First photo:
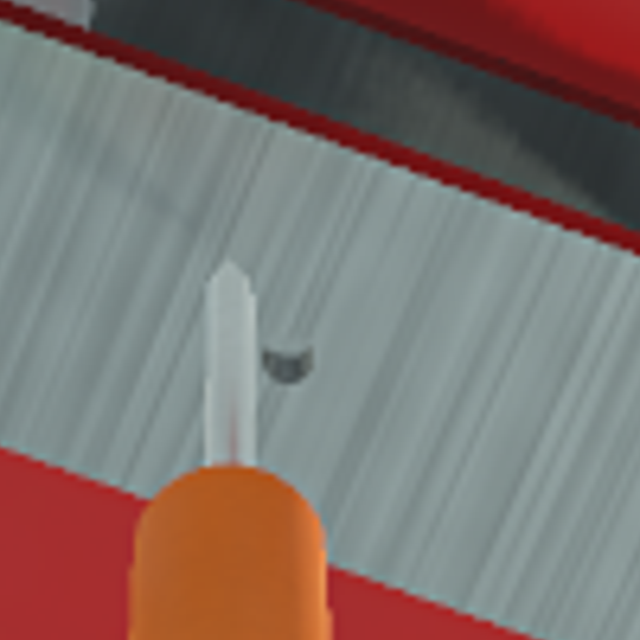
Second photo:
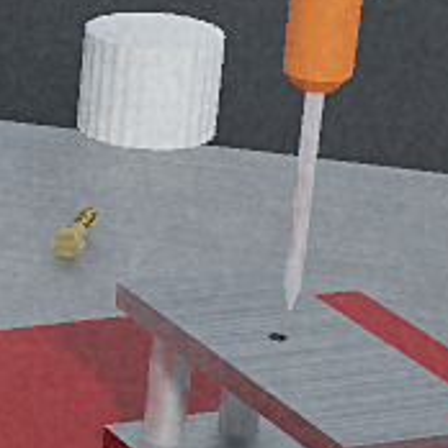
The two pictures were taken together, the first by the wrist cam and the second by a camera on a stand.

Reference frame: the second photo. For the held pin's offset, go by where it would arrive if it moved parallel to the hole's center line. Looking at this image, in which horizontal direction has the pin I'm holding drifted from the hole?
To the right.
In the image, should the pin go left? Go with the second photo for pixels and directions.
Yes
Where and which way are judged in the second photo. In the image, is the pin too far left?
No
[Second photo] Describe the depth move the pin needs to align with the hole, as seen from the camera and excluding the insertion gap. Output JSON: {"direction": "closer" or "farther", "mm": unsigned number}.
{"direction": "closer", "mm": 6.1}
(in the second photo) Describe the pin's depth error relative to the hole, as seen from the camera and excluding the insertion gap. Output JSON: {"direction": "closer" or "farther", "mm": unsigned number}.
{"direction": "farther", "mm": 6.1}
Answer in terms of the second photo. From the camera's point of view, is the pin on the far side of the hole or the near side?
The far side
